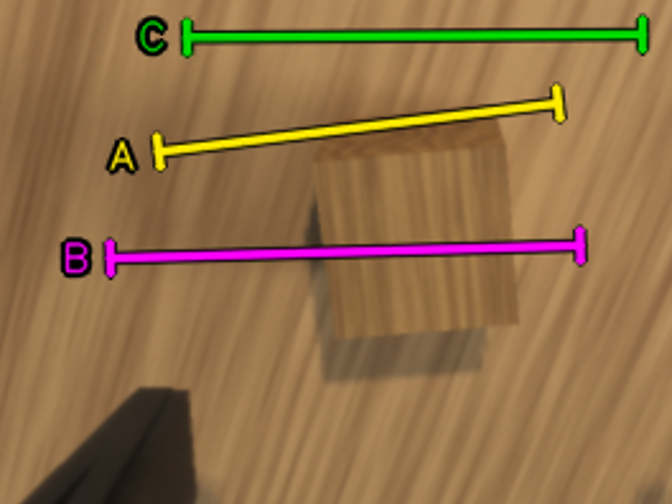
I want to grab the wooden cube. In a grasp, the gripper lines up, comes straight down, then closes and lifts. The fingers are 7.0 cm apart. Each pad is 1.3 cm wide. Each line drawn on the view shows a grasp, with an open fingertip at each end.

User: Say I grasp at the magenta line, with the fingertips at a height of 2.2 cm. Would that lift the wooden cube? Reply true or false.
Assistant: true
